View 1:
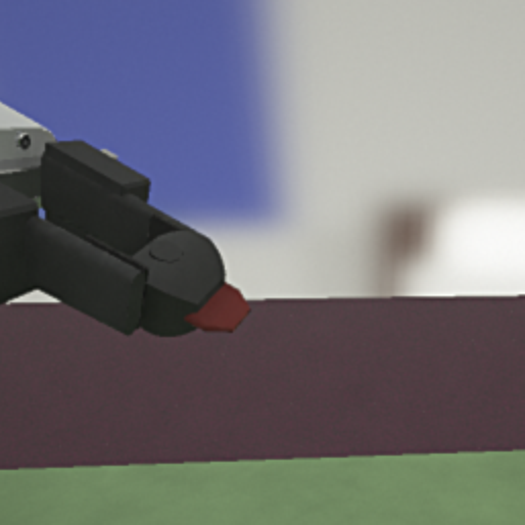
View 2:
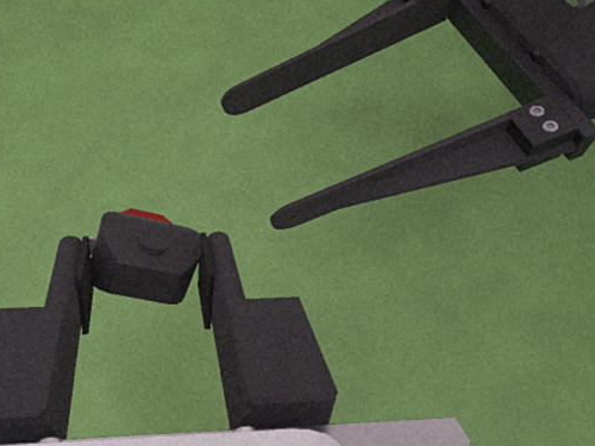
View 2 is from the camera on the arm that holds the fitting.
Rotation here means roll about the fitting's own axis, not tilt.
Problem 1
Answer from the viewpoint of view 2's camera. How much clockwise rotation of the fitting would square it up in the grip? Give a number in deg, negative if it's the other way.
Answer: -15

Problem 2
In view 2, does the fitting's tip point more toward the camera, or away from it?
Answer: Away
